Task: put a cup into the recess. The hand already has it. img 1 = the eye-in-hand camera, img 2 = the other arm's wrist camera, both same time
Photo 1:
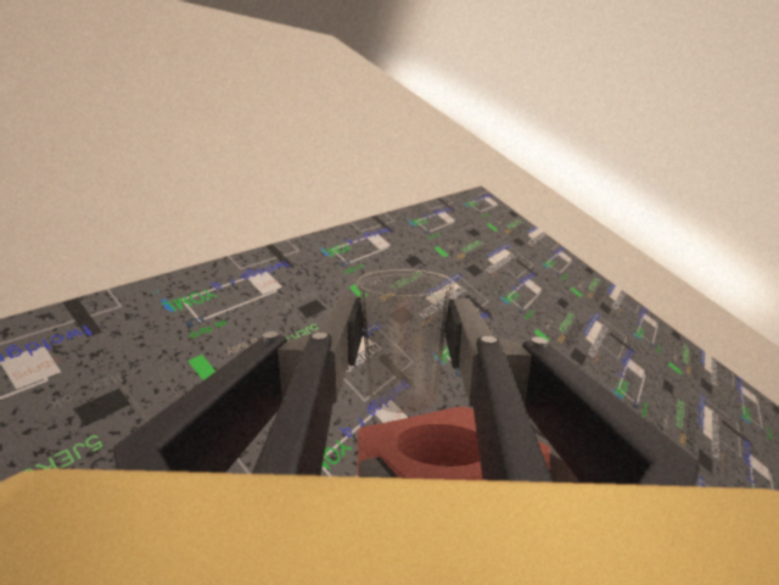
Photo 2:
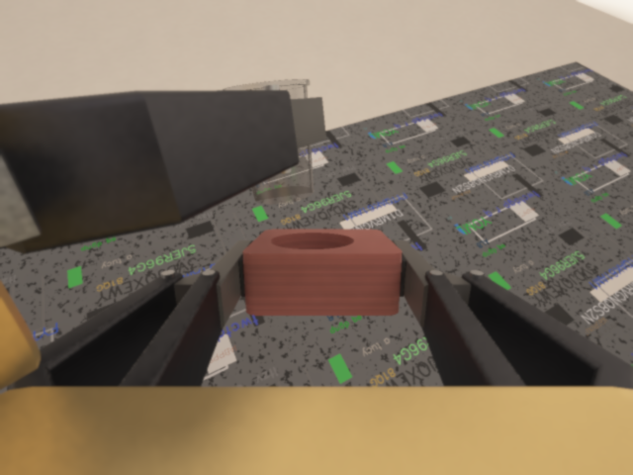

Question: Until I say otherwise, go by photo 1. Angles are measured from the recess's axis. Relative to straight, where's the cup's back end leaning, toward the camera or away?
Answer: It's leaning toward the camera.
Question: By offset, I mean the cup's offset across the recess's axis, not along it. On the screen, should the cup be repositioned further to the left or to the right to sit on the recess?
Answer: It should be repositioned further to the right.
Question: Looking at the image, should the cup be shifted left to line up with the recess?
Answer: No
